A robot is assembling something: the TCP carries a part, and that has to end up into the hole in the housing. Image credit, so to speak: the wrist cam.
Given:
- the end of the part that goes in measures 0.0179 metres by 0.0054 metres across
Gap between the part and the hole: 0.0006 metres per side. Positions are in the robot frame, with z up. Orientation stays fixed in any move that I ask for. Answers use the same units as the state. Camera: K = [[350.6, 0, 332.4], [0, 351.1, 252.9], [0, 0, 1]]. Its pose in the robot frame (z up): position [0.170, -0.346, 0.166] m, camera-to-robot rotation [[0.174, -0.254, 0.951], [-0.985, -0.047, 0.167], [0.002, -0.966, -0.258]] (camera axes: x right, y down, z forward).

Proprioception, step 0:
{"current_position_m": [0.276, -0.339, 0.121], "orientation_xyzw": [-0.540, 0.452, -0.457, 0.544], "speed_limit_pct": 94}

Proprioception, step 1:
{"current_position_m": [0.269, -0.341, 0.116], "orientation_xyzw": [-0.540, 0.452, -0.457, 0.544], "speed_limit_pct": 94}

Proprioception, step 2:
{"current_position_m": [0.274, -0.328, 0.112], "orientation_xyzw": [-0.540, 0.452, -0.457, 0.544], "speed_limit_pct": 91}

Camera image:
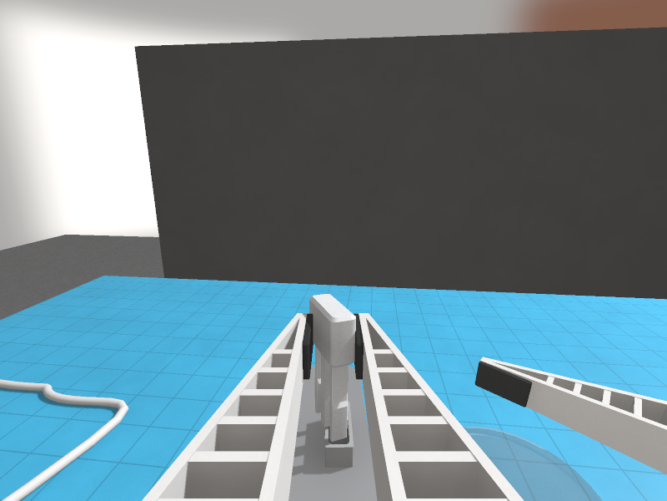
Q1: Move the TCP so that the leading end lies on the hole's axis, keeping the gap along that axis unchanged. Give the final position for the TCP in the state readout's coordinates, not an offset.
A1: [0.275, -0.331, 0.112]
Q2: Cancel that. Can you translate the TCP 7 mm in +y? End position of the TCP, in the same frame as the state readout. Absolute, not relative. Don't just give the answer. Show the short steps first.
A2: Now at [0.274, -0.328, 0.112]
Move by [0.000, 0.007, 0.000]
x: 0.274 + 0.000 = 0.274
y: -0.328 + 0.007 = -0.321
z: 0.112 + 0.000 = 0.112
=> [0.274, -0.321, 0.112]
